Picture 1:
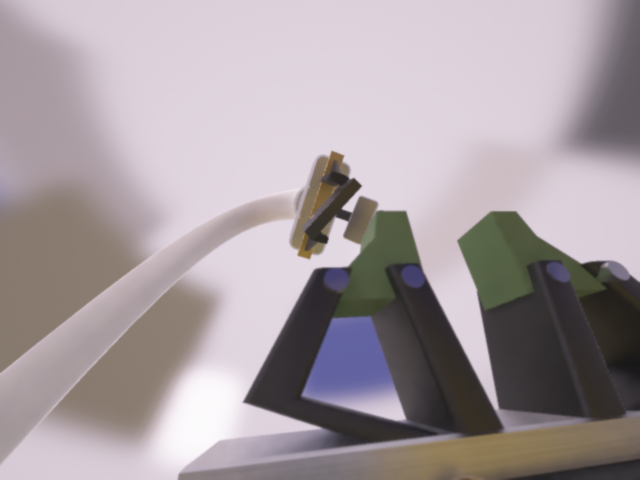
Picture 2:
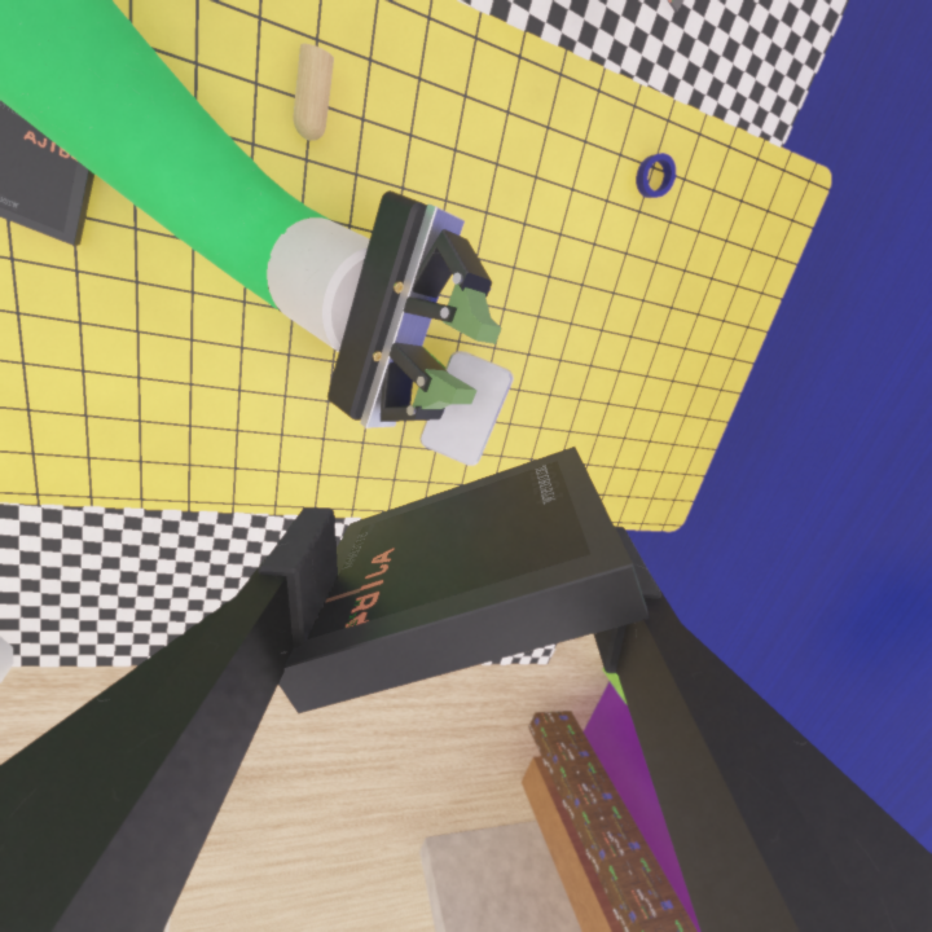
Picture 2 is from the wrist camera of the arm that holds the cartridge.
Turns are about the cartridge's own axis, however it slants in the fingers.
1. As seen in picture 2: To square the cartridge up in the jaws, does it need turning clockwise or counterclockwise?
clockwise
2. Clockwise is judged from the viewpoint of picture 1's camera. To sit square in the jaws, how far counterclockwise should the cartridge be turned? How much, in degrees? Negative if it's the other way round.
25
